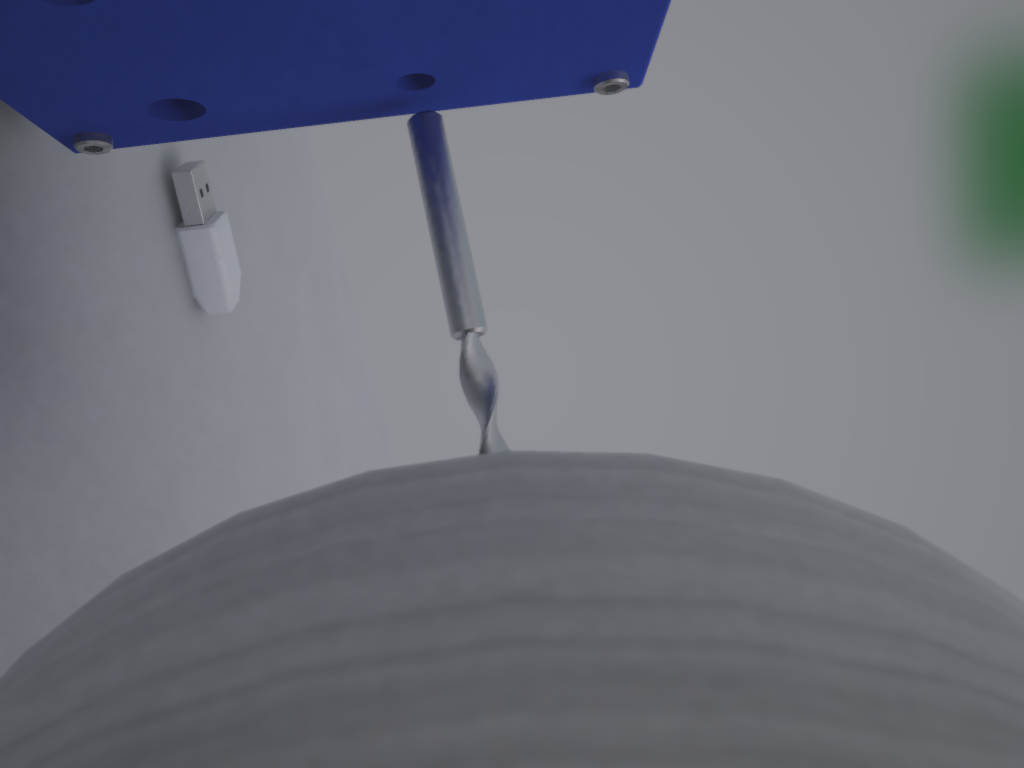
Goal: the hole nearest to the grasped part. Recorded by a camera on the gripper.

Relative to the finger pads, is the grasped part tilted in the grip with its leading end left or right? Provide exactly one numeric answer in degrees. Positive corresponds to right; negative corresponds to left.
-8
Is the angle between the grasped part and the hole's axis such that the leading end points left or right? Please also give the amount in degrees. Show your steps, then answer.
Leading end at (424, 117)
30 mm back along its center line: (466, 317)
If it were straight, that would be at (447, 323)
The difference has a component of 18.6 px right
At about 7.19 px/mm, that's 18.6 / 7.19 = 2.6 mm
Its back end leans asin(2.6 / 30) = 5° that way, so its leading end points left
So: left, 5 deg
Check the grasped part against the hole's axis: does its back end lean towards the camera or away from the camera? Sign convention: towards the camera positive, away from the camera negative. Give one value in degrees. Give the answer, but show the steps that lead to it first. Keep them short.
Leading end at (424, 117)
30 mm back along its center line: (466, 317)
If it were straight, that would be at (447, 323)
The difference has a component of 2.4 px towards the camera
At about 1.17 px/mm, that's 2.4 / 1.17 = 2.1 mm
Its back end leans asin(2.1 / 30) = 4° that way, so its leading end points away from the camera
So: 4
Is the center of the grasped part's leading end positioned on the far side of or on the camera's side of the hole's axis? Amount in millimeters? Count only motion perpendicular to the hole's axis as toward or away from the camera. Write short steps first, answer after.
Leading end at (424, 117), hole at (415, 82)
Gap along the axis ≈ 2.7 mm
Pushed straight in, it lands at (422, 99)
Its miss has a component of 18.1 px away from the camera
Scale that way ≈ 2.93 px/mm
Offset = 18.1 / 2.93 = 6.2 mm
So: far side, 6.2 mm
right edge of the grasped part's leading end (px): (438, 115)
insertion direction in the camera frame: [-0.12, -0.99, 0.10]
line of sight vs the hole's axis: 66 deg
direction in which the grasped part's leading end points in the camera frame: [-0.21, -0.97, 0.16]
